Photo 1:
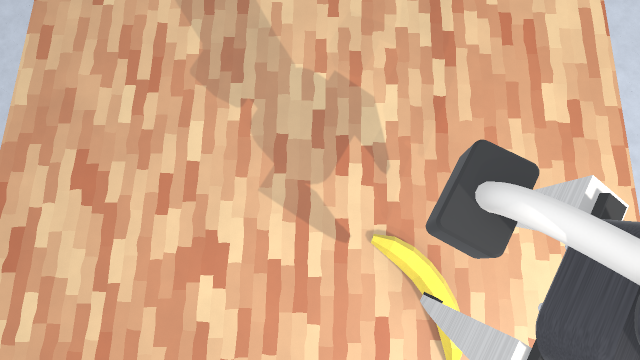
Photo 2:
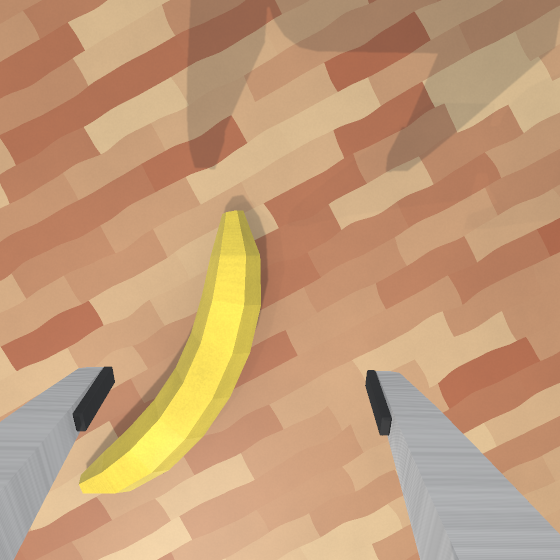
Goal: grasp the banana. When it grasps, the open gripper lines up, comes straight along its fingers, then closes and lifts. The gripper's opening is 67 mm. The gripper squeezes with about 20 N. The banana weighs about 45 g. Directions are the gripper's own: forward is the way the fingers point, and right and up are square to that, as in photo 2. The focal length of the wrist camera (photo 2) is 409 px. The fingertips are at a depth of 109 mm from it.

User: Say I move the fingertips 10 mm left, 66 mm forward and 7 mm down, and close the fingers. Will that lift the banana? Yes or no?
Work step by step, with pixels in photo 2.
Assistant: Open fingertips: [152, 291] and [311, 294]
Their height above the table: 9 mm
Way in: clear.
The fingers overlap it by 14 mm from their tips.
Width at the pads: 24 mm
Once gripped, the pads press on it about 10° from head-on.
Weight: about 45 g
Center of mass: [191, 375]
The pads can hold that.
Answer: Yes
